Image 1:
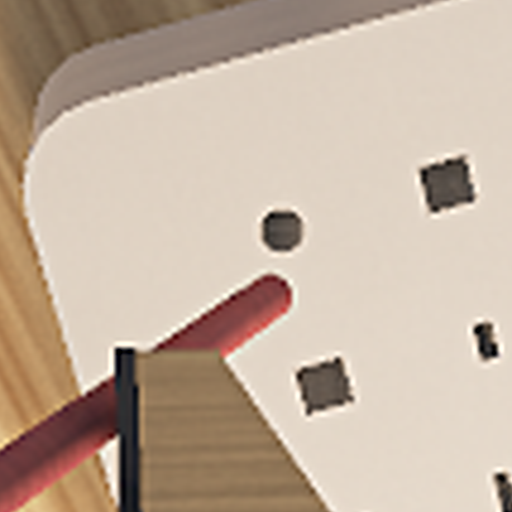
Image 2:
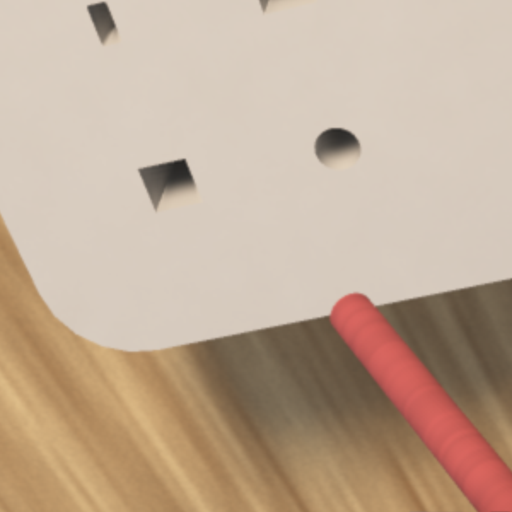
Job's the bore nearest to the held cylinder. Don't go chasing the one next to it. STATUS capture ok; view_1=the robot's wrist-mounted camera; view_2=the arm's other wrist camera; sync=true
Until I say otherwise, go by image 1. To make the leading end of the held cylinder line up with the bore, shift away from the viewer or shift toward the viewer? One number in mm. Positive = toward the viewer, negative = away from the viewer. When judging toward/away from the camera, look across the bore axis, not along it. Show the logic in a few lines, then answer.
Image 1: tip at (272, 295), bore at (282, 230)
Image 2: tip at (351, 312), bore at (337, 148)
Let g be the gap along the axis, d the offset away from image 1's camera, and s the offset to the right in image 1
s ≈ -2.8 mm
In image 1 it looks 5.1 mm out along the axis: 0.3 g + 0.95 d + 0.02 s = 5.1
In image 2 it looks 13.8 mm out along the axis: 0.46 g - 0.77 d + 0.43 s = 13.8
Solving: g = 27.3 mm, d = -3.2 mm
Answer: -3.2
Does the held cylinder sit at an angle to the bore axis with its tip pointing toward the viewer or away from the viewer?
Away
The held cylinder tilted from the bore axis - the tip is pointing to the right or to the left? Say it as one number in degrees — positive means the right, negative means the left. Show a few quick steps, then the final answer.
Tip at (272, 295)
30 mm back along its center line: (113, 406)
If it were straight, that would be at (310, 429)
The difference has a component of 183.5 px to the left
At about 13.47 px/mm, that's 183.5 / 13.47 = 13.6 mm
Its back end leans asin(13.6 / 30) = 27° that way, so its tip points to the right
Answer: 27
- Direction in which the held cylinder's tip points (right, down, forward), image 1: [0.45, -0.19, 0.87]
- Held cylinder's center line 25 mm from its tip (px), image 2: (482, 476)
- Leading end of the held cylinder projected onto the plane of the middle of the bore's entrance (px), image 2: (373, 169)
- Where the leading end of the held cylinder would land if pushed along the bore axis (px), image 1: (248, 211)
